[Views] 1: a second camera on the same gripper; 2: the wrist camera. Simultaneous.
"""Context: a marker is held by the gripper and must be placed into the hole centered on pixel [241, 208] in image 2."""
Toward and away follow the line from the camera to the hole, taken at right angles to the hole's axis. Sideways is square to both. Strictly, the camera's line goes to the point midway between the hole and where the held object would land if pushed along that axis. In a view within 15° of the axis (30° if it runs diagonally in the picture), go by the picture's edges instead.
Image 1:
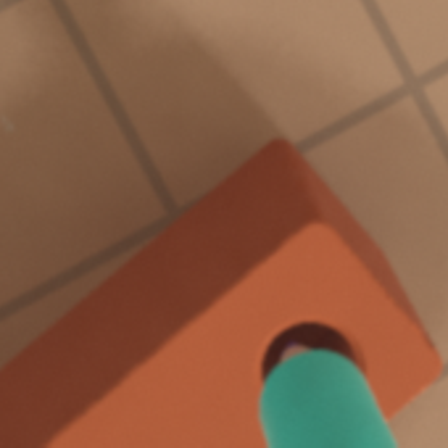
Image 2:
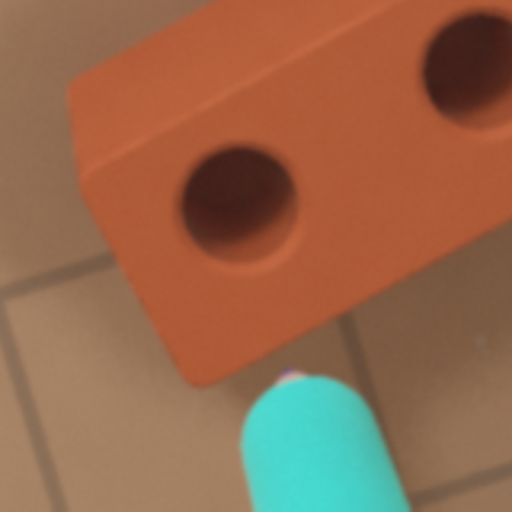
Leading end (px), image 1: [291, 348]
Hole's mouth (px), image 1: [310, 372]
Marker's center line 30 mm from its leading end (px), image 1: [327, 436]
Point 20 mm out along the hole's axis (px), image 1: [328, 426]
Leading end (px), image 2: [289, 375]
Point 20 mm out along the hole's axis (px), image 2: [260, 257]
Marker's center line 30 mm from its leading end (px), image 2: [321, 480]
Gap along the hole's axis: 22.5 mm
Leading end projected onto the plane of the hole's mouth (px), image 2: [265, 311]
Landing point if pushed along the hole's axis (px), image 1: [274, 294]
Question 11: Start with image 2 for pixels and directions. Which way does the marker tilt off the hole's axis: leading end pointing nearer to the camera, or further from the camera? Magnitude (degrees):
Further, 1°
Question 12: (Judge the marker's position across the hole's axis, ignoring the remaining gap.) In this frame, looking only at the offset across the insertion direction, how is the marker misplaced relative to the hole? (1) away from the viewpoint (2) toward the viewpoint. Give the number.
1
